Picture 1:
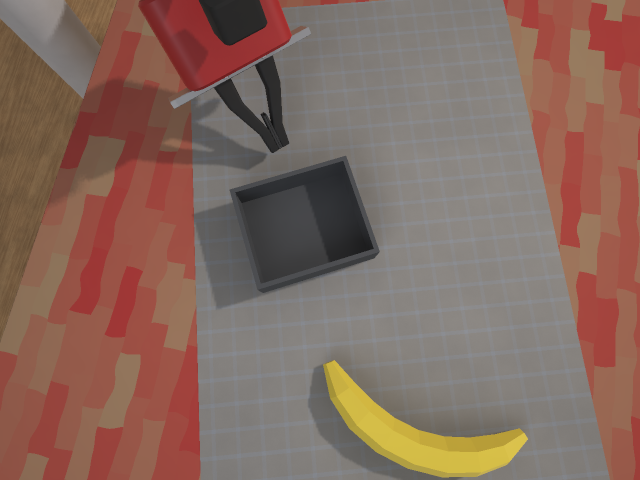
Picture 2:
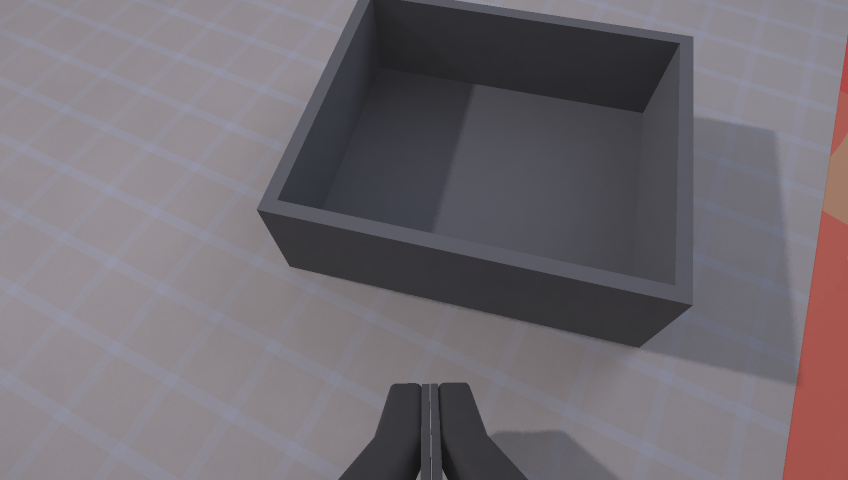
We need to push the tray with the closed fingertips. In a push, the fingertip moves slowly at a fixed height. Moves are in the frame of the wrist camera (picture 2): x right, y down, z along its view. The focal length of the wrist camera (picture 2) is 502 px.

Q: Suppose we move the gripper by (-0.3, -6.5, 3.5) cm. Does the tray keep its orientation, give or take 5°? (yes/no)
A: no

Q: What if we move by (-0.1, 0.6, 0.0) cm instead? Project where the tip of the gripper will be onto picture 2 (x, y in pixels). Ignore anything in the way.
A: (427, 425)

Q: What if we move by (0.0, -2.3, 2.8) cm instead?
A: (428, 291)
